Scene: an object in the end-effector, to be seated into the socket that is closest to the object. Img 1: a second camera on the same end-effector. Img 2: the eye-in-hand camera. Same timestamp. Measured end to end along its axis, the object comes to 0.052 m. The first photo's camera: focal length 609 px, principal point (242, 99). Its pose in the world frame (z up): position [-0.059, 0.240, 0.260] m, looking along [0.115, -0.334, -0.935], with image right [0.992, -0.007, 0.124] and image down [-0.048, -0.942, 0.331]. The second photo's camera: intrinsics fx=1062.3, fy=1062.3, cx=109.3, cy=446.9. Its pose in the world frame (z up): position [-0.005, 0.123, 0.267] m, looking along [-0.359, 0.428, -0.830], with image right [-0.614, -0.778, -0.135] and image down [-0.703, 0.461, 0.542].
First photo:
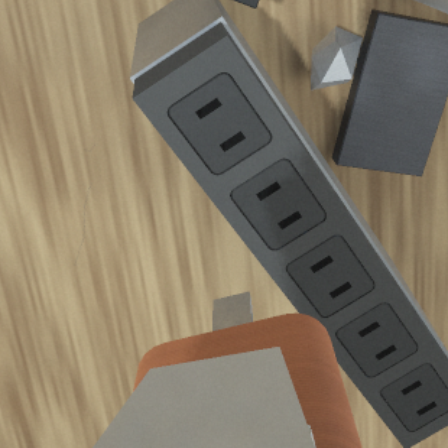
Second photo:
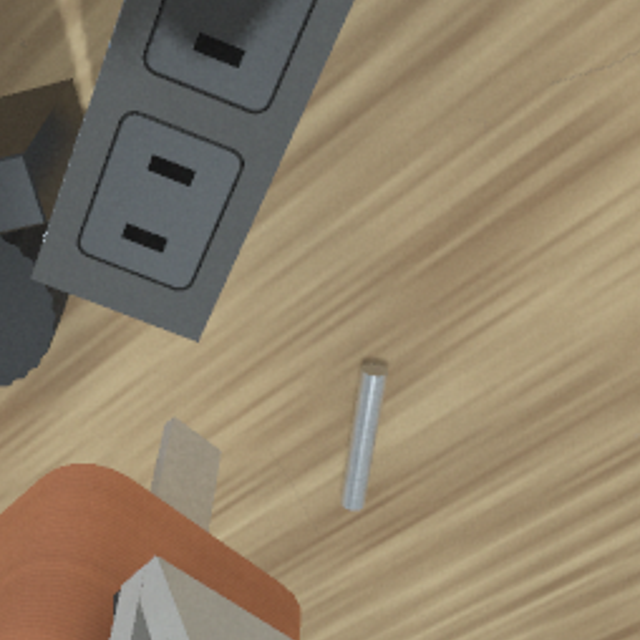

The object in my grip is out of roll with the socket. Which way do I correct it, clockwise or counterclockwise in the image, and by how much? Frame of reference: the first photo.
Counterclockwise, by 20°.
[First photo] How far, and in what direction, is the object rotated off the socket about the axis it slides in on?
20 degrees clockwise
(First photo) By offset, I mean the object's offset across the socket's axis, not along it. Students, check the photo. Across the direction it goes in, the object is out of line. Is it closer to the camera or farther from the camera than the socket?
Farther
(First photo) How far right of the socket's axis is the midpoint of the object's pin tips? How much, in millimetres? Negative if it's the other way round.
-5
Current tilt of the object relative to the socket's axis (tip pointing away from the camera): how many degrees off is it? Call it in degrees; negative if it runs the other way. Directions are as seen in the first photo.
+9
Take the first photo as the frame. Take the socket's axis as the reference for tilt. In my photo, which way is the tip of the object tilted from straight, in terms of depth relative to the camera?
Away from the camera
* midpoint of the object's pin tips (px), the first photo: (241, 330)
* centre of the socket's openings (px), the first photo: (220, 125)
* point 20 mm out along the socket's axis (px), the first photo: (227, 153)
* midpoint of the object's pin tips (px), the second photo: (154, 466)
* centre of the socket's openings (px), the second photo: (157, 205)
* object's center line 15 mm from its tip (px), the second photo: (130, 573)
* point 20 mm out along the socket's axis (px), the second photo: (145, 251)
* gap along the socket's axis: 79 mm
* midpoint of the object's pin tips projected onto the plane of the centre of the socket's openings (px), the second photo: (202, 202)
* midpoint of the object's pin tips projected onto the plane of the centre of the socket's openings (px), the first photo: (208, 146)
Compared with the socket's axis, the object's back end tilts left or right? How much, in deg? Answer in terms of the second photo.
left, 1°
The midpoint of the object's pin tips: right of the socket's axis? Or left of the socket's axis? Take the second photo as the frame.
right
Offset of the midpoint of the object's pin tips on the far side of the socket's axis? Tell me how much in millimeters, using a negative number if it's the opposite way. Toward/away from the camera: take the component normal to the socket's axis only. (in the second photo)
-2
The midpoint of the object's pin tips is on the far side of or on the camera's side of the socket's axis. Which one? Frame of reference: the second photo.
camera's side
